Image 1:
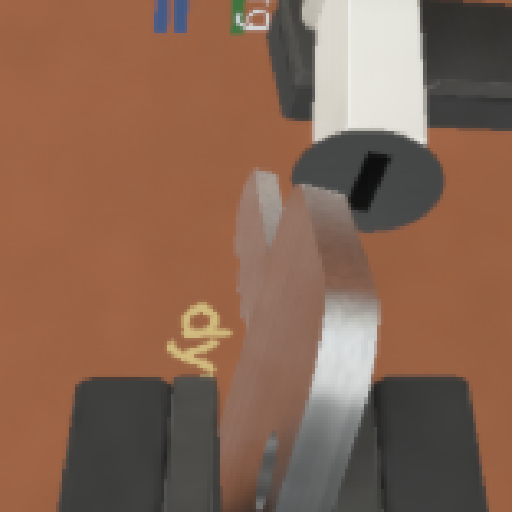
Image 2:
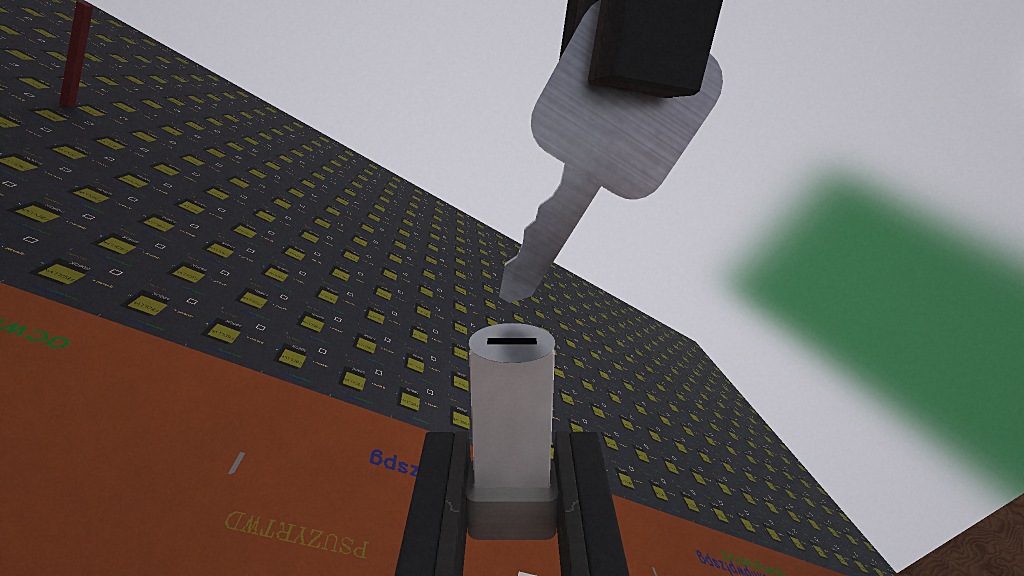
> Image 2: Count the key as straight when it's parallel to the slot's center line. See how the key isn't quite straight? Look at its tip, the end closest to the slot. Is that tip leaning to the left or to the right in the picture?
Left

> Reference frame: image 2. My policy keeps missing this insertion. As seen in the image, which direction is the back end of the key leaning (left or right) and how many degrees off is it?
Right, 30 degrees

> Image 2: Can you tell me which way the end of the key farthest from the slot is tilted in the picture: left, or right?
Right

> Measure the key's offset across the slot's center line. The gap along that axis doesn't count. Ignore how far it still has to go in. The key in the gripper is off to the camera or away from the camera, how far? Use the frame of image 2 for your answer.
Away from the camera, 9.9 mm.

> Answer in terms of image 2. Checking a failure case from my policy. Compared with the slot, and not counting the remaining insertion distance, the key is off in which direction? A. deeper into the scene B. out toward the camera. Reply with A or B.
A

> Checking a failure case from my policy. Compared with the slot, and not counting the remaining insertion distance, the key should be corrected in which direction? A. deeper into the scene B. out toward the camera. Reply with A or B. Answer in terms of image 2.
B

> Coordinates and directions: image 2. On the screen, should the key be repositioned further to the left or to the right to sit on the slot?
It should be repositioned further to the right.

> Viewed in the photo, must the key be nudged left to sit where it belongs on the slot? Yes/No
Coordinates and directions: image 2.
No

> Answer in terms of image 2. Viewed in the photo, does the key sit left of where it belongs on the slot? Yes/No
Yes
